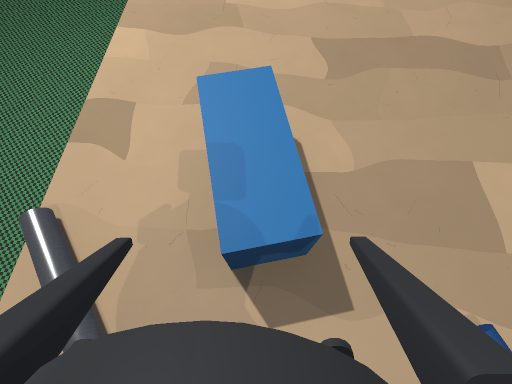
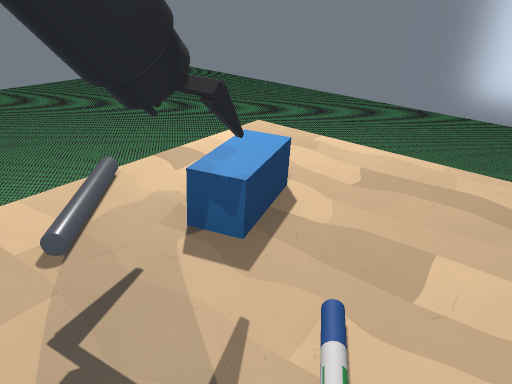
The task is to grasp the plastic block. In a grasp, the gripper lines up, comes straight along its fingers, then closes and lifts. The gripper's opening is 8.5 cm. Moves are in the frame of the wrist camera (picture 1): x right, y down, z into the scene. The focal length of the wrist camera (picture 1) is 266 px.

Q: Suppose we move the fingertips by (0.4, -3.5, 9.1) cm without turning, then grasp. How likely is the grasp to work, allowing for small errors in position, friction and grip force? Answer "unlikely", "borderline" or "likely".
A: likely

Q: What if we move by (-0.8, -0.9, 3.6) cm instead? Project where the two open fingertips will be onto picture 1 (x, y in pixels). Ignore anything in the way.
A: (148, 211) and (310, 210)

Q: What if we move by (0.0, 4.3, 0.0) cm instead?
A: (132, 351) and (349, 350)

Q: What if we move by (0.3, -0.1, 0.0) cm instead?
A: (139, 239) and (357, 237)

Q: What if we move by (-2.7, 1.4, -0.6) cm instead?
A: (52, 282) and (282, 281)

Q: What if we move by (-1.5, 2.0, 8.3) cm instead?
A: (165, 248) and (286, 247)

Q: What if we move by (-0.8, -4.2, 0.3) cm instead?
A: (115, 135) and (326, 133)

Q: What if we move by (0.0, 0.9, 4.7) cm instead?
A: (170, 242) and (320, 241)
